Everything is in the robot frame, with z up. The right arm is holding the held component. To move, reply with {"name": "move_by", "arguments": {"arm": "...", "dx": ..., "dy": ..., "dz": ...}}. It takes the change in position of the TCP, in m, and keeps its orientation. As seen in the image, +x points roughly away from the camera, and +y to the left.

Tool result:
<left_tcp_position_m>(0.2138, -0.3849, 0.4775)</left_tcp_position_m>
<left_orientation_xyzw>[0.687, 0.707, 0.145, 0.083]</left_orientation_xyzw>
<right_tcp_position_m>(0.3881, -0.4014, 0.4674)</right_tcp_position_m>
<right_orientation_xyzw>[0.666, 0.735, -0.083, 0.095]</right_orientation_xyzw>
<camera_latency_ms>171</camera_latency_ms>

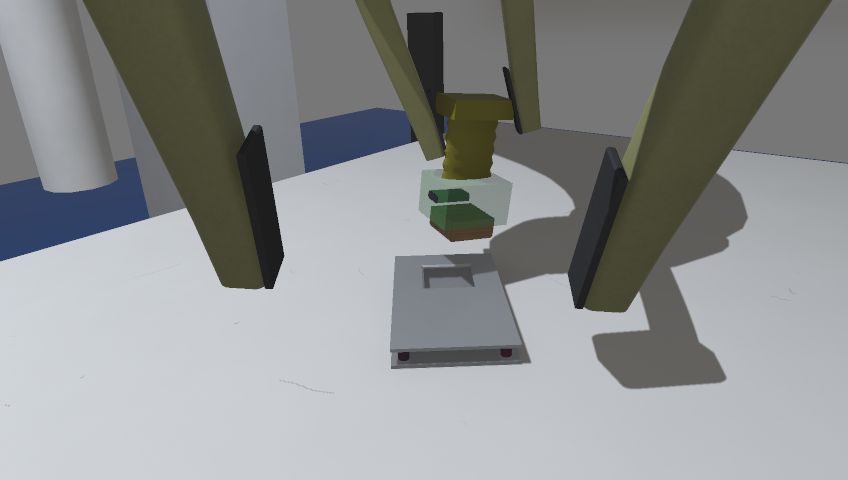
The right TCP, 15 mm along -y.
{"name": "move_by", "arguments": {"arm": "right", "dx": 0.0000, "dy": -0.0150, "dz": 0.0000}}
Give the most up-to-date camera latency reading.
171 ms
